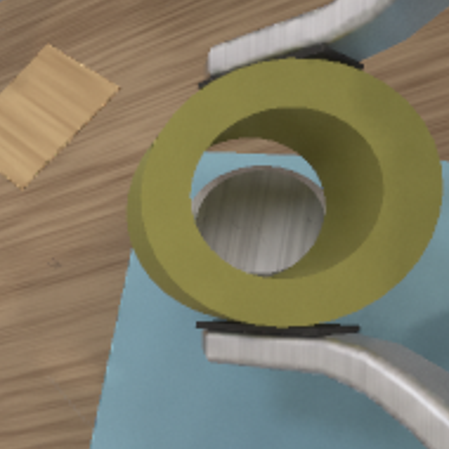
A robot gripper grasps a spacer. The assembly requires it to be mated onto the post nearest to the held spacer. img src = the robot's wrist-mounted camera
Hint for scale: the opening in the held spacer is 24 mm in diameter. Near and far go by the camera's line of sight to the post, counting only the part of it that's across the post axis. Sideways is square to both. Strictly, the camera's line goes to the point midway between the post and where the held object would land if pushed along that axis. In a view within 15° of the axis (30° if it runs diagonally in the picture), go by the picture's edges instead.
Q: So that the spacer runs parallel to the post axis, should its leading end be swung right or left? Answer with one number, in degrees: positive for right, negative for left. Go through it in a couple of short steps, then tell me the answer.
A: Leading end at (243, 209)
10 mm back along its center line: (265, 200)
If it were straight, that would be at (249, 183)
The difference has a component of 19.5 px right
At about 7.51 px/mm, that's 19.5 / 7.51 = 2.6 mm
Its tail end leans asin(2.6 / 10) = 15° that way, so its leading end points left
So: 15
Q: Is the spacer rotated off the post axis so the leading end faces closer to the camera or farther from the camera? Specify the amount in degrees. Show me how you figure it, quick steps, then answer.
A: Leading end at (243, 209)
10 mm back along its center line: (265, 200)
If it were straight, that would be at (249, 183)
The difference has a component of 14.0 px closer to the camera
At about 6.16 px/mm, that's 14.0 / 6.16 = 2.3 mm
Its tail end leans asin(2.3 / 10) = 13° that way, so its leading end points farther from the camera
So: farther, 13°
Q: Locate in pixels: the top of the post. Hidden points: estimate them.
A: (257, 220)
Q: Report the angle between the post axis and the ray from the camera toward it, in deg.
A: 23°
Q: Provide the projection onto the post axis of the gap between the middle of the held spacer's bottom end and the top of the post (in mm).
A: 6.5 mm
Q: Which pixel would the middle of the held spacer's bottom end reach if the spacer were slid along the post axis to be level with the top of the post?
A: (240, 224)
